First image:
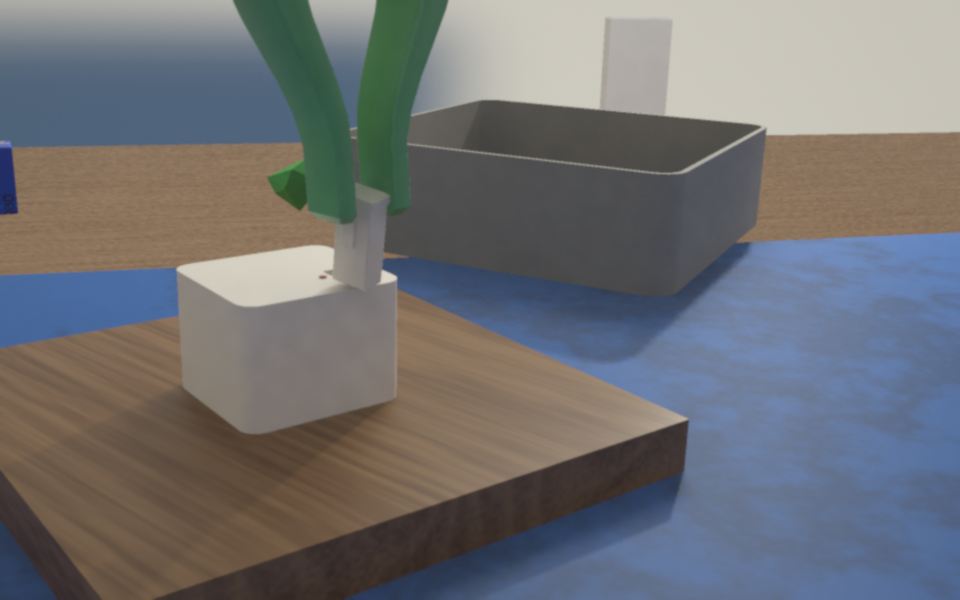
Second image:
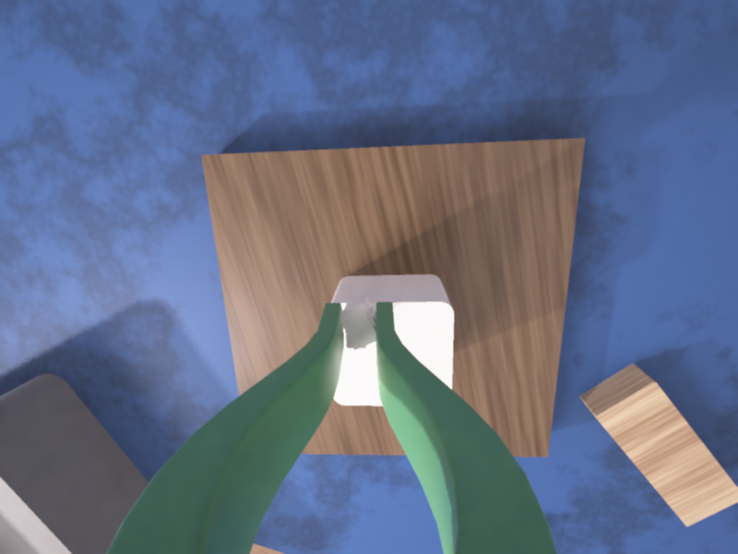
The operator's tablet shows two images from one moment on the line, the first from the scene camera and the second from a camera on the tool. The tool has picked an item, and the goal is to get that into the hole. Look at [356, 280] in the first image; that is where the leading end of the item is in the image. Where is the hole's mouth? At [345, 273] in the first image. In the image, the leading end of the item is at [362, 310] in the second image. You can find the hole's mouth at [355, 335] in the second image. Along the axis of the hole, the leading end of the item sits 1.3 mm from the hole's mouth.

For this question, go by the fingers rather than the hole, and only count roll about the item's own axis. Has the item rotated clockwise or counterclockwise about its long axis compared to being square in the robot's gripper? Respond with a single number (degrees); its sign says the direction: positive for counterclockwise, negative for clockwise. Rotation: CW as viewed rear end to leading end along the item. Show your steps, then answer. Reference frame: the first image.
Across its leading end, its midline runs from [340, 274] to [373, 287]
Square in the fingers, that would run from [346, 272] to [367, 289]
So it's rolled about 23° counterclockwise
Answer: 23

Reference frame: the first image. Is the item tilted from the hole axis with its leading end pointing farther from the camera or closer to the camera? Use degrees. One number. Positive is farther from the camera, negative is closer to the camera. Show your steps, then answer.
If it were straight, the item would be seen about 73° from end-on
It's seen about 63° from end-on
Its rear end leans 73 - 63 = 10° closer to the camera, so its leading end points farther from the camera
Answer: 10

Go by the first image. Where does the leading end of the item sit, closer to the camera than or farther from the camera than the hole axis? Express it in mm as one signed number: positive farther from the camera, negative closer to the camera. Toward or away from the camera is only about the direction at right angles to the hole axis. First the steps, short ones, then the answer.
The first image: leading end at [356, 280], hole at [345, 273]
The second image: leading end at [362, 310], hole at [355, 335]
Let g be the gap along the axis, d the offset away from the first image's camera, and s the offset to the right in the first image
s ≈ 3.0 mm
In the first image it looks -1.7 mm out along the axis: 0.96 g + 0.28 d = -1.7
In the second image it looks -9.2 mm out along the axis: 0.45 g + 0.85 d - 0.28 s = -9.2
Solving: g = 1.3 mm, d = -10.5 mm
Answer: -10.5

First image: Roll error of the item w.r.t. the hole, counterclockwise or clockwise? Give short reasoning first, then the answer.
Across its leading end, its midline runs from [340, 274] to [373, 287]
Matched to the hole, that would run from [345, 272] to [367, 289]
So it's rolled about 22° counterclockwise
Answer: counterclockwise

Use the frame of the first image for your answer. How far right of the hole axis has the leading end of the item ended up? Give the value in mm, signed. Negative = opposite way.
3.0
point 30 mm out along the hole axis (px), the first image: [344, 161]
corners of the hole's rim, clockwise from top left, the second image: [344, 322], [365, 321], [366, 348], [346, 348]
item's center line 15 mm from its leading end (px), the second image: [360, 319]
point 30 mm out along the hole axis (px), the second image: [346, 381]
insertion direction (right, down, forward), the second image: [0.06, -0.28, 0.96]
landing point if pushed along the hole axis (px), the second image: [362, 308]
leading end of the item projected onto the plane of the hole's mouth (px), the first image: [356, 285]

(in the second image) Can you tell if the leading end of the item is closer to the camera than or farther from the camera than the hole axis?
closer

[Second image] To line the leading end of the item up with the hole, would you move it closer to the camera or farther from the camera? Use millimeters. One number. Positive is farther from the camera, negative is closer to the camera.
10.9
